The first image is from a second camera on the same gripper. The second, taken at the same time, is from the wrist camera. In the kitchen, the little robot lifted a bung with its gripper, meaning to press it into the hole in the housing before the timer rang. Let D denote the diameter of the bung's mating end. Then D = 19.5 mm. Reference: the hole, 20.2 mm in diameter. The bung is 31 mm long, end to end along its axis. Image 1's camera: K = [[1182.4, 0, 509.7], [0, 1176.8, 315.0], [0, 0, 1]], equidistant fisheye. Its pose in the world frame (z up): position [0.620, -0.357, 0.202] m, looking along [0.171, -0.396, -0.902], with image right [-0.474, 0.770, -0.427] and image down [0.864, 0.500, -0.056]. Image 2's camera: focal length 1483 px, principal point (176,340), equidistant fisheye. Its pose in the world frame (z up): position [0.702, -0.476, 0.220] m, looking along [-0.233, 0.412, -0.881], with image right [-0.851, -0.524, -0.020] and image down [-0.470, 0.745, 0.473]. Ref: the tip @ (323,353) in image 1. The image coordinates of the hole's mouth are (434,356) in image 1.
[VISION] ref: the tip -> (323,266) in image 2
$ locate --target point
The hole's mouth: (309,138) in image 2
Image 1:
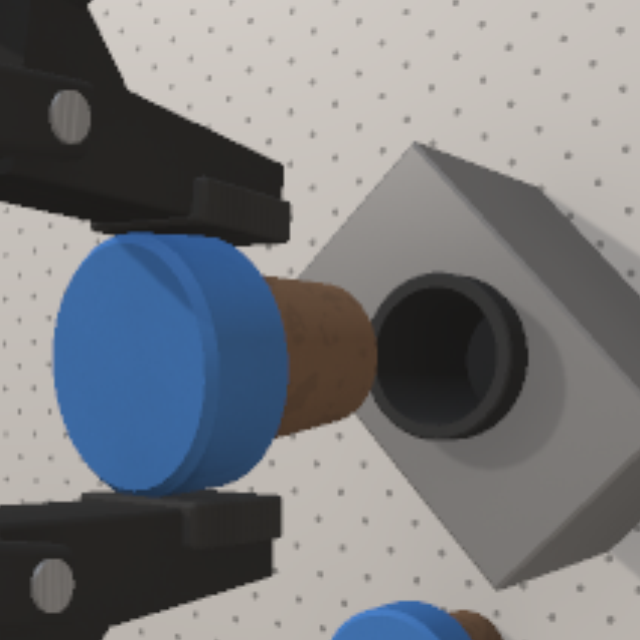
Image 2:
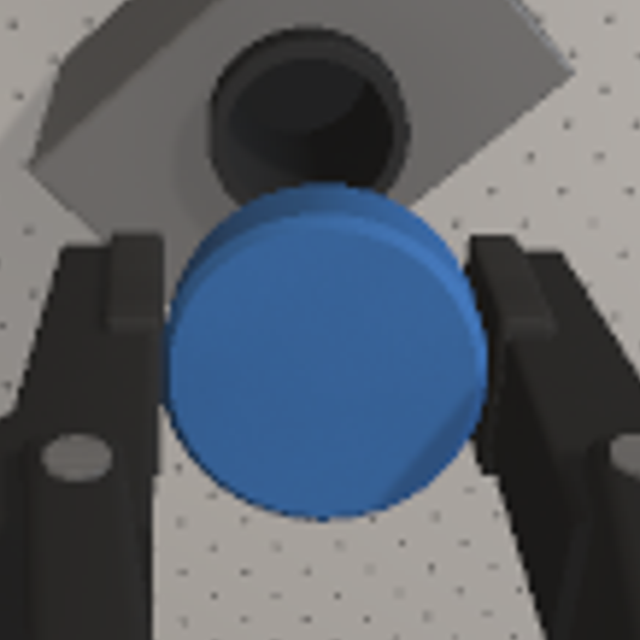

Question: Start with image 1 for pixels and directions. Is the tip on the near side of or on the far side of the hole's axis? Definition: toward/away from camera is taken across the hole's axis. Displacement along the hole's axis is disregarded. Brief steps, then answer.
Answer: Image 1: tip at (323,353), hole at (434,356)
Image 2: tip at (323,266), hole at (309,138)
Let g be the gap along the axis, d the offset away from image 1's camera, and s the offset downward in image 1
s ≈ 0.3 mm
In image 1 it looks 13.3 mm out along the axis: 0.49 g + 0.87 d = 13.3
In image 2 it looks 13.0 mm out along the axis: 0.35 g - 0.91 d - 0.24 s = 13.0
Solving: g = 31.3 mm, d = -2.3 mm
Answer: Near side
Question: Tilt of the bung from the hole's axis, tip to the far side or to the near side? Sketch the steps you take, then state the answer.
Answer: Tip at (323,353)
30 mm back along its center line: (127,366)
If it were straight, that would be at (154,344)
The difference has a component of 28.7 px to the far side
At about 7.16 px/mm, that's 28.7 / 7.16 = 4.0 mm
Its rear end leans asin(4.0 / 30) = 8° that way, so its tip points to the near side
Answer: Near side
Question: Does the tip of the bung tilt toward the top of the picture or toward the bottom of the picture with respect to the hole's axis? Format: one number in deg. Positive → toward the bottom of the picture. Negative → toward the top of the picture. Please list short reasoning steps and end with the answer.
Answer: Tip at (323,353)
30 mm back along its center line: (127,366)
If it were straight, that would be at (154,344)
The difference has a component of 24.3 px toward the bottom of the picture
At about 9.93 px/mm, that's 24.3 / 9.93 = 2.4 mm
Its rear end leans asin(2.4 / 30) = 5° that way, so its tip points toward the top of the picture
Answer: -5
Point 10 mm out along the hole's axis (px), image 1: (398,354)
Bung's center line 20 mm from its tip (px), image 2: (323,333)
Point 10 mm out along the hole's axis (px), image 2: (314,168)
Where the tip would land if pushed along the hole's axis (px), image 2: (305,154)
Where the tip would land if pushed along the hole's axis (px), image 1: (447,359)
